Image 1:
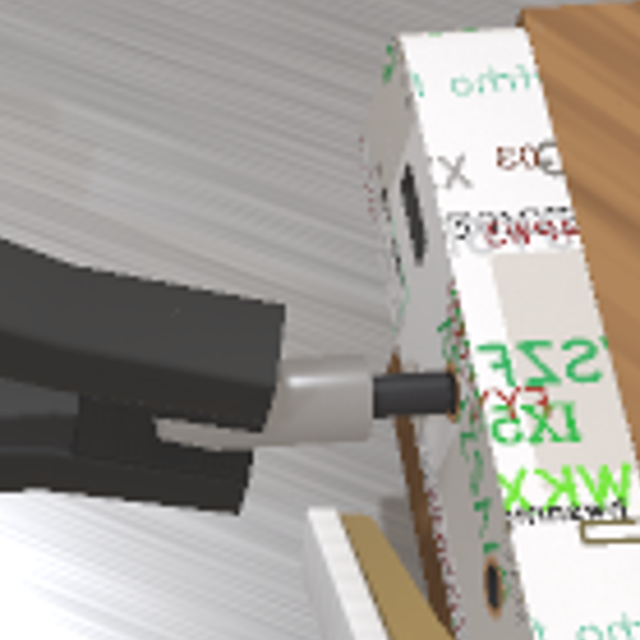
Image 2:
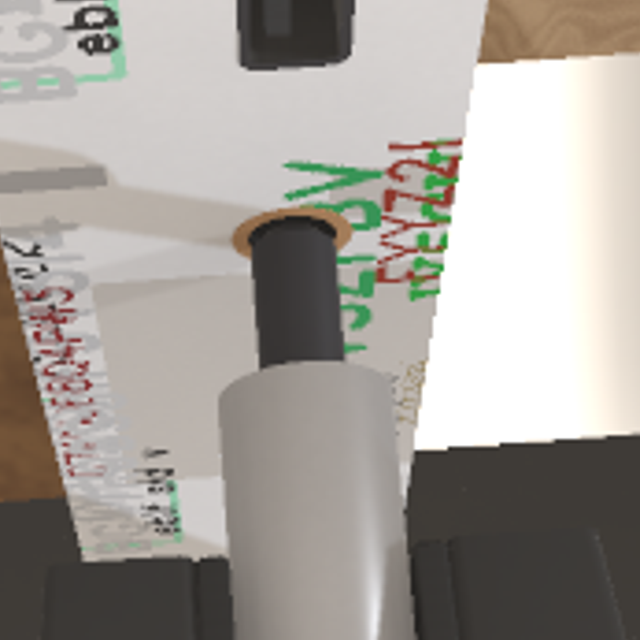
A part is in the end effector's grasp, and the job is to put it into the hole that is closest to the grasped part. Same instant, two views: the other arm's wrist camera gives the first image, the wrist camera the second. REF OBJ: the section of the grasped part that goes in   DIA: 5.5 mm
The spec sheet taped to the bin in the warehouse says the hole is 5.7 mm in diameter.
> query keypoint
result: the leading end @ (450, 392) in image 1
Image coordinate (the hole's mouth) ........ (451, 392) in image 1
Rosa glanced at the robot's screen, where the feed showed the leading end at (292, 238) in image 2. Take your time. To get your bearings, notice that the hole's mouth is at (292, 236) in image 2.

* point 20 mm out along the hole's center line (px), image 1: (291, 401)
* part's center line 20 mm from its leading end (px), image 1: (290, 401)
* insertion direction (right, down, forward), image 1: [1.00, -0.06, -0.01]
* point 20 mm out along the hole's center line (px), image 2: (315, 530)
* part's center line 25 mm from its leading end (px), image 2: (322, 609)
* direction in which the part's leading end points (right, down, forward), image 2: [-0.06, -0.96, 0.28]
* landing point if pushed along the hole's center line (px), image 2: (292, 236)
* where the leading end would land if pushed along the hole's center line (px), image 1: (451, 392)
